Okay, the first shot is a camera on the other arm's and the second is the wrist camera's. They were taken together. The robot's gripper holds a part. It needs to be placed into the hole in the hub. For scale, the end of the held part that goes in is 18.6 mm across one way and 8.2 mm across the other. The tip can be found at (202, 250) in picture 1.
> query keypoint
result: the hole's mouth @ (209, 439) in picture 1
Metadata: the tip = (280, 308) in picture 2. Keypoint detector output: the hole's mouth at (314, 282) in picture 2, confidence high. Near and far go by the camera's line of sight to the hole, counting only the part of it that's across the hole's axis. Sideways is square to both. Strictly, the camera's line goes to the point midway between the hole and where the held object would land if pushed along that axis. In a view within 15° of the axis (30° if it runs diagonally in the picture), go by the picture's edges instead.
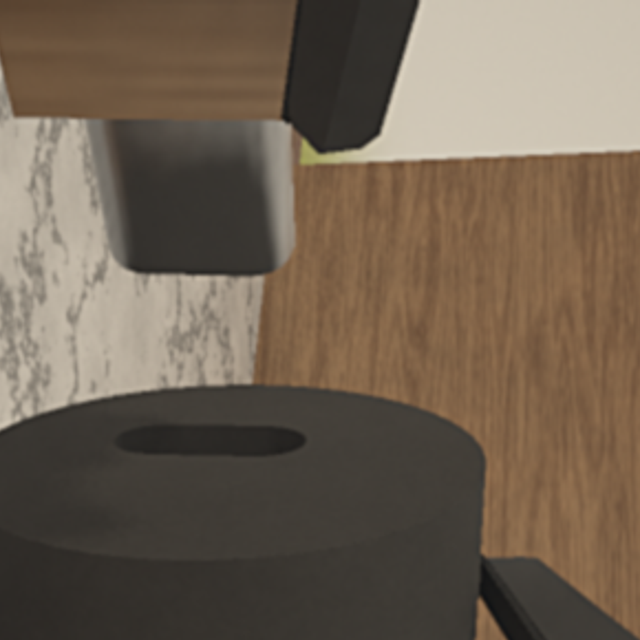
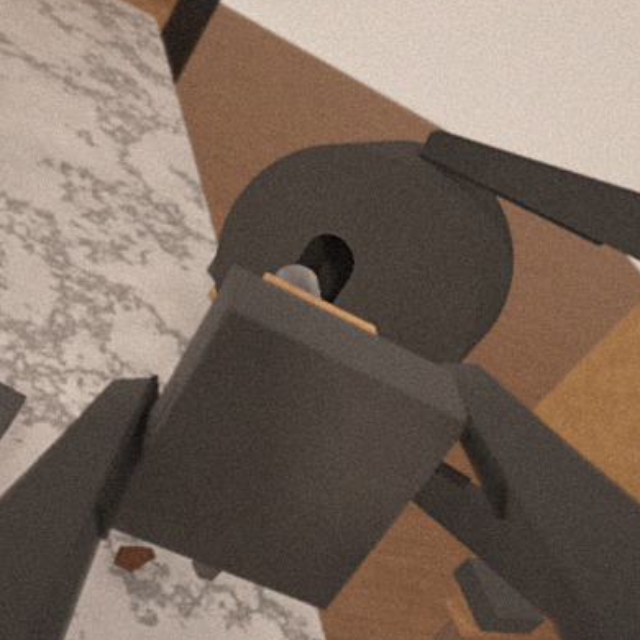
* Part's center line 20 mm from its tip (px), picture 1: (180, 59)
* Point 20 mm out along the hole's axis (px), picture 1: (201, 253)
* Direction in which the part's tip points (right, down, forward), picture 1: [0.05, 0.62, 0.78]
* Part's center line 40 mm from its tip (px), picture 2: (282, 440)
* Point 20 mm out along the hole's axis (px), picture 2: (270, 302)
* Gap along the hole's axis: 20.6 mm
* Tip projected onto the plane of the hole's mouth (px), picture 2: (325, 287)
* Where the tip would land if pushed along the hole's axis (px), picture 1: (210, 446)
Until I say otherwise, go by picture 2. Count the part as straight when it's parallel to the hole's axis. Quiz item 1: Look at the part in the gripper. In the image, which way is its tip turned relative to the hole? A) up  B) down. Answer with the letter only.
A
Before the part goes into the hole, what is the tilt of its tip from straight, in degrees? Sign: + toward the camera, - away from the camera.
-17°
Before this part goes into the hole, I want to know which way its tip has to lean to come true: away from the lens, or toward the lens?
Toward the lens
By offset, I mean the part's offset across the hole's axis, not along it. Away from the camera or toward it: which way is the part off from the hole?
toward
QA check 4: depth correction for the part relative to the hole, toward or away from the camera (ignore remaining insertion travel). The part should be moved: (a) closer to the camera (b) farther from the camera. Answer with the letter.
b
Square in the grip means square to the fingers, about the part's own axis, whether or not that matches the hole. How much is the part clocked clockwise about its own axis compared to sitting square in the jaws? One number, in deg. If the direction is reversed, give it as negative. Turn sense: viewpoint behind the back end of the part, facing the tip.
31
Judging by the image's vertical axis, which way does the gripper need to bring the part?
Up
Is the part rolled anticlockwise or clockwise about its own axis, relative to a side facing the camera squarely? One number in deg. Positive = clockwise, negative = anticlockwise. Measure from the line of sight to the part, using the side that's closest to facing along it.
29
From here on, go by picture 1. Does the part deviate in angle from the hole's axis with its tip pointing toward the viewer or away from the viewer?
Away
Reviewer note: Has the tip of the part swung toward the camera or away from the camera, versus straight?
The tip has swung 28° away from the camera.
